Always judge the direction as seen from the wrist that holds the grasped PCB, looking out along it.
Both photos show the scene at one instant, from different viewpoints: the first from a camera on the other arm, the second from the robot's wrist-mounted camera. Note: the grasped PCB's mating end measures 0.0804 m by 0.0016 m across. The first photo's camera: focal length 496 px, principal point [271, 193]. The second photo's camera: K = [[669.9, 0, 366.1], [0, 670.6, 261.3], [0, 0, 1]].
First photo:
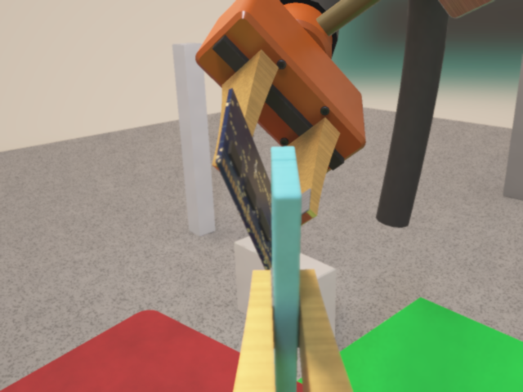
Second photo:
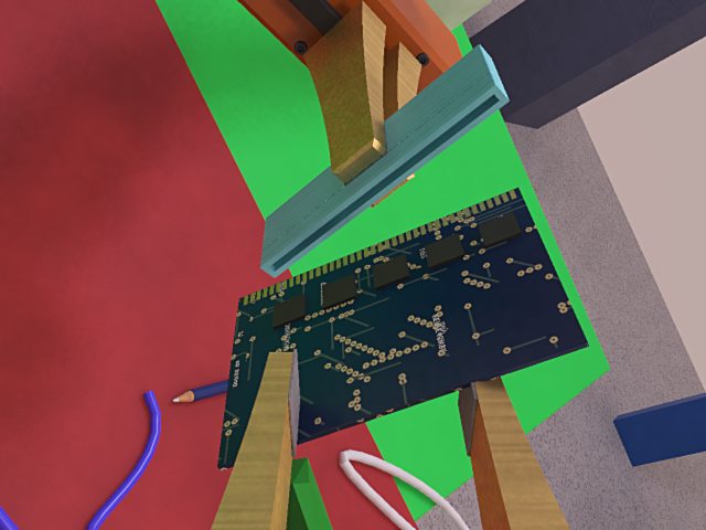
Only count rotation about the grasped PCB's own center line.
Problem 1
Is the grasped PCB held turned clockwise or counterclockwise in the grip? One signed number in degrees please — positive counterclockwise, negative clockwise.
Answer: +25
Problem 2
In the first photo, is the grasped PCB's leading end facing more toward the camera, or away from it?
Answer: toward
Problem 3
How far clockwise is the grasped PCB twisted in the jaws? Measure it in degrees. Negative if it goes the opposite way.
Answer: -25
